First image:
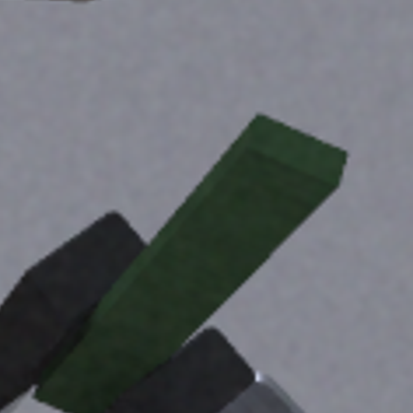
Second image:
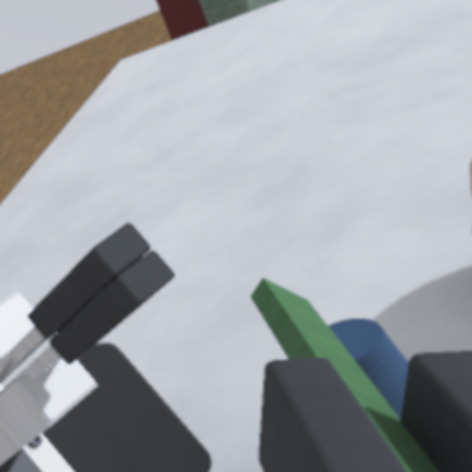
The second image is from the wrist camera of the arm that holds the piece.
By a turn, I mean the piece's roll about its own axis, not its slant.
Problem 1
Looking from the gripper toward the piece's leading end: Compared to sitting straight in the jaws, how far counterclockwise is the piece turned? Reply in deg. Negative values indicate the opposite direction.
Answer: -30
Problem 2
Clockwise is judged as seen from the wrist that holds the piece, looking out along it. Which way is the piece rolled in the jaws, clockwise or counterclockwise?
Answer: Clockwise
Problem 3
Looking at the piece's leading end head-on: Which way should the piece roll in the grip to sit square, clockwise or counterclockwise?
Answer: Clockwise
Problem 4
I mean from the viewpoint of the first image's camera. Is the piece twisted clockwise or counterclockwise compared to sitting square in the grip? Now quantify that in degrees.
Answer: 30° counterclockwise
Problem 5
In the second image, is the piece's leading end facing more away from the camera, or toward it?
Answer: Away
